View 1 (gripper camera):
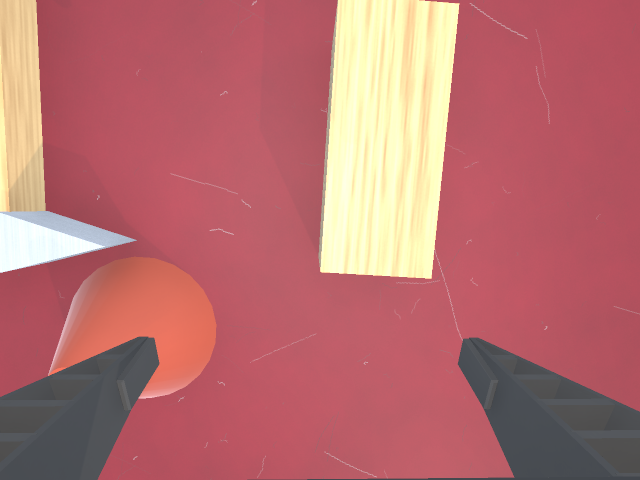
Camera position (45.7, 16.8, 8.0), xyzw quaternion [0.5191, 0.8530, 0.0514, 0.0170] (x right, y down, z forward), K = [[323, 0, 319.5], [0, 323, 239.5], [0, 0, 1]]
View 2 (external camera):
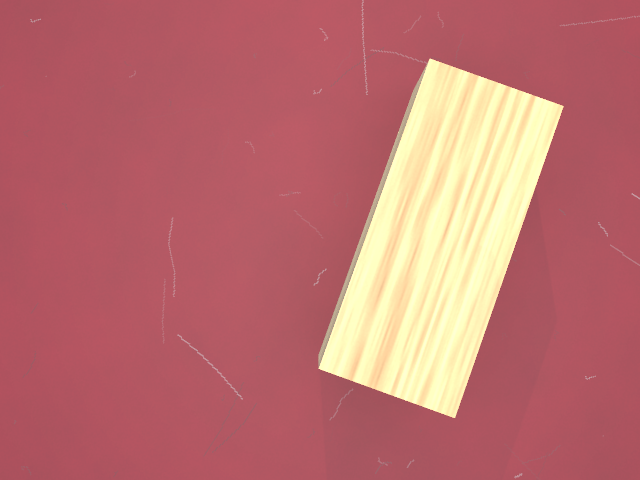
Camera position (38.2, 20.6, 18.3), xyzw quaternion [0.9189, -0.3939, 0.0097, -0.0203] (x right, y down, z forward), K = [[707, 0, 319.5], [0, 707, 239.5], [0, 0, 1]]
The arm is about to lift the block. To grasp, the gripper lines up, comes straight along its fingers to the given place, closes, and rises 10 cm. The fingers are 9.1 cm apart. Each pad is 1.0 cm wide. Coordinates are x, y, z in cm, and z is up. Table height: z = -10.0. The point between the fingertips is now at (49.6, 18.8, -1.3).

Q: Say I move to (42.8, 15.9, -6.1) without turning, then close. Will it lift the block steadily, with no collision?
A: No

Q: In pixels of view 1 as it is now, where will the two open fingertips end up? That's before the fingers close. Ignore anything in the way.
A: (217, 131) and (430, 135)

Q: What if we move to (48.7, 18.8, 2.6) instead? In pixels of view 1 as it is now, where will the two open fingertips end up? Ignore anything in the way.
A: (76, 402) and (579, 400)
